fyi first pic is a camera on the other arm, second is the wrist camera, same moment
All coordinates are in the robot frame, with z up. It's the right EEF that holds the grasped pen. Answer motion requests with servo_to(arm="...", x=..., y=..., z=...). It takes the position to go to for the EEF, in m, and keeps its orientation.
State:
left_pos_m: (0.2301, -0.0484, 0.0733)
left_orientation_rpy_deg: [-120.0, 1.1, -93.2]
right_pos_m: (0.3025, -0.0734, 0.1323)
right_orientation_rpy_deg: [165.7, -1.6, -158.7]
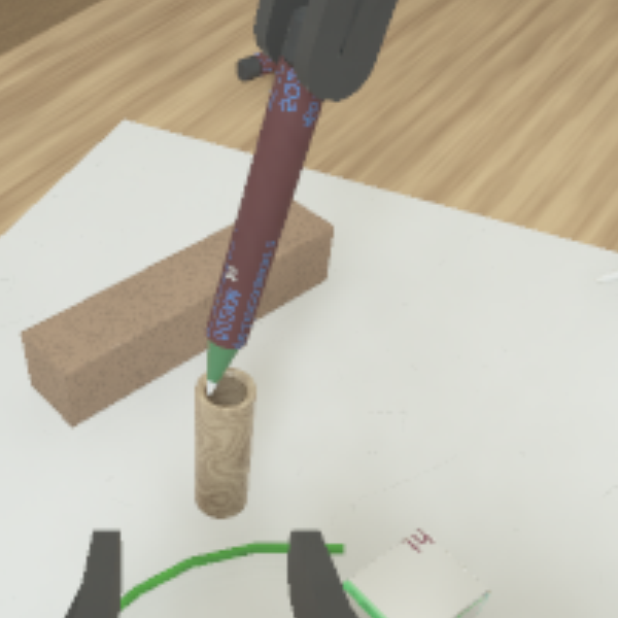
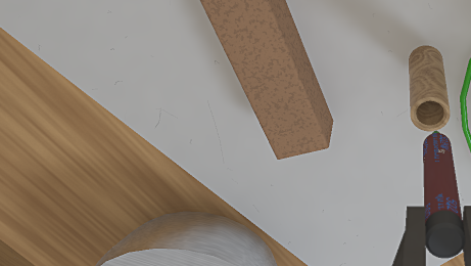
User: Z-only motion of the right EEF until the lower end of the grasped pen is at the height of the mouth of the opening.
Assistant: servo_to(arm="right", x=0.3025, y=-0.0734, z=0.1292)

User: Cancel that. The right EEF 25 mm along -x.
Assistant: servo_to(arm="right", x=0.2775, y=-0.0734, z=0.1323)
